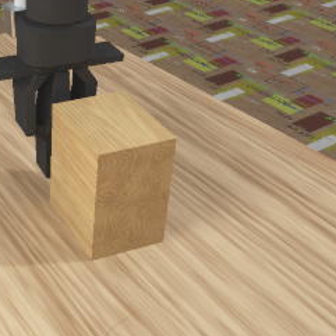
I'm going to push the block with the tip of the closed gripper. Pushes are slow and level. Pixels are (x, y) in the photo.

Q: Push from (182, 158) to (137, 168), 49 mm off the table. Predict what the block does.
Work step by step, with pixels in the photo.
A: In the photo, it goes mostly left.
The center of mass is at (107, 172). Projected to the push's height, it's at (108, 161).
The push's line passes below the center of mass.
Pushing left, below the center of mass, turns it clockwise.
Answer: It slides, and turns clockwise by about 10° (seen from above).
